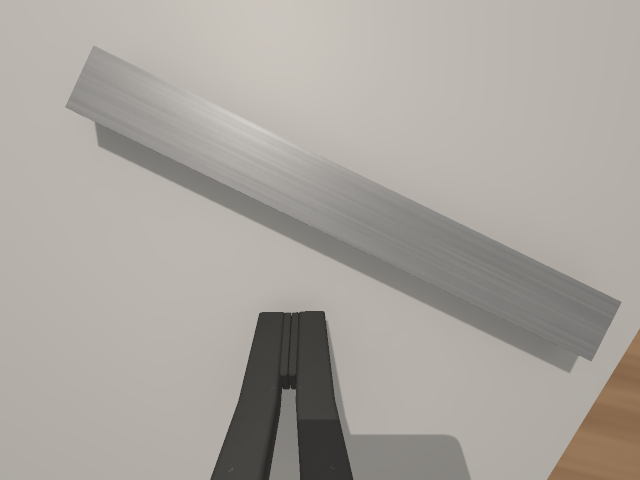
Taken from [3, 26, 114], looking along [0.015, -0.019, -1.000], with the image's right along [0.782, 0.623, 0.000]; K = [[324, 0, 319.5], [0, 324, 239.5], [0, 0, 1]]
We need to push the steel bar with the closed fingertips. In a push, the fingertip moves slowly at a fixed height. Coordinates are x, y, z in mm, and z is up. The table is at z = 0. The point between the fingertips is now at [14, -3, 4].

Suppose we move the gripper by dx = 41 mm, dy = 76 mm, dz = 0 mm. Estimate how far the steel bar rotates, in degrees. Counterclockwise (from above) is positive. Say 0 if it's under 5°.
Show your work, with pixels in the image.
The push goes from [292, 320] to [526, 219].
In the image, it goes mostly right.
The center of mass is at [343, 206].
The push's line passes below the center of mass.
Pushing right, below the center of mass, turns it counterclockwise.
Answer: 20
